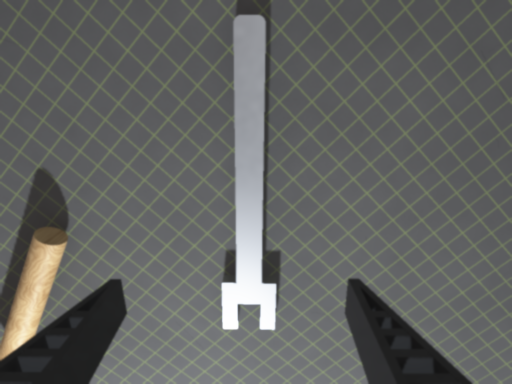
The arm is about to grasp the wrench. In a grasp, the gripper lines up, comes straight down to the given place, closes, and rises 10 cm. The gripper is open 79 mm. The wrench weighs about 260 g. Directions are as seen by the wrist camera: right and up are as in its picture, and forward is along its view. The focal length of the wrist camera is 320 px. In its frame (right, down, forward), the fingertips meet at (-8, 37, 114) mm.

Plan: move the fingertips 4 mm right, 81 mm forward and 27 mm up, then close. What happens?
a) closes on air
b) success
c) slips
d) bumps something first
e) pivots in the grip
b

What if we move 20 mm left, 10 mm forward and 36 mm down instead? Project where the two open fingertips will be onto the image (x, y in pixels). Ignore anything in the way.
(83, 379) and (287, 380)
